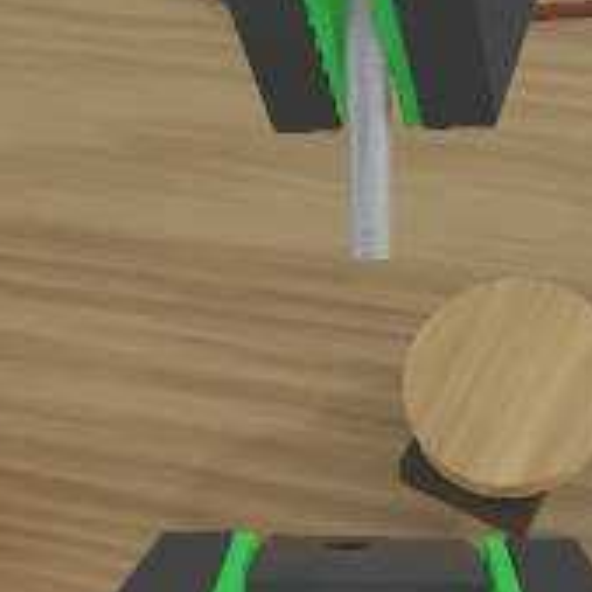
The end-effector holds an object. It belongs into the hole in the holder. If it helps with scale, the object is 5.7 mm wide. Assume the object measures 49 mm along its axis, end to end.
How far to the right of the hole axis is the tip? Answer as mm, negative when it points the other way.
3
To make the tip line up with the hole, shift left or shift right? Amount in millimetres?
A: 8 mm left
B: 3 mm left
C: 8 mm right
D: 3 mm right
B
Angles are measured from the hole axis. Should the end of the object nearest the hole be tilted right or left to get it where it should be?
left
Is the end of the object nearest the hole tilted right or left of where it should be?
right
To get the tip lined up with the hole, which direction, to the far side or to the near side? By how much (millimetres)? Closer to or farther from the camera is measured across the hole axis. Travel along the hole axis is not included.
Hard to tell from this view: somewhere between 12 mm to the near side and 2 mm to the near side. I'd look again from closer, or from another side.
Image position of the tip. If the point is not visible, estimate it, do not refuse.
(371, 259)
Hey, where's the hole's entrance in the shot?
(346, 544)
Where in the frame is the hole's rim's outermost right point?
(369, 545)
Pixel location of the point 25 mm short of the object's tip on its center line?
(367, 42)
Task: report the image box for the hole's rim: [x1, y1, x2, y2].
[322, 540, 369, 549]
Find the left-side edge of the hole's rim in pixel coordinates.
(322, 544)
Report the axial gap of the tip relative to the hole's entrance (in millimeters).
35 mm
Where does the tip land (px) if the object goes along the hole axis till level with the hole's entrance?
(366, 530)
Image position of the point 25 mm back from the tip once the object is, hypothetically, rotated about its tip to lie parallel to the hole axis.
(375, 42)
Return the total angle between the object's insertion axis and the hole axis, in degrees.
2°
